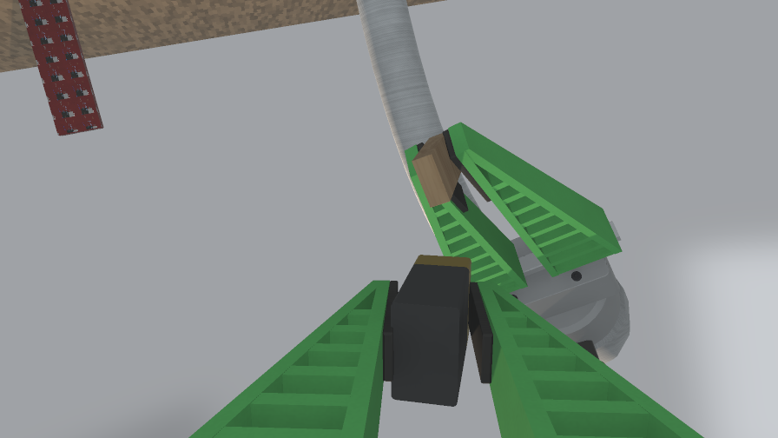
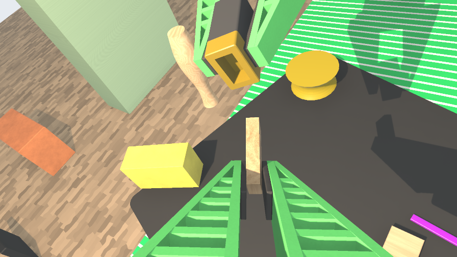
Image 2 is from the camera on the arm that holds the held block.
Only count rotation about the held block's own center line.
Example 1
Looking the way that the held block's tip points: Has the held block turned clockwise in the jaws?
No
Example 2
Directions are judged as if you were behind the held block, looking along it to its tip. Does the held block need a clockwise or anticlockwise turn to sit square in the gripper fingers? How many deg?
Clockwise, 7°
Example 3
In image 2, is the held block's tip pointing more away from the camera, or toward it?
Away
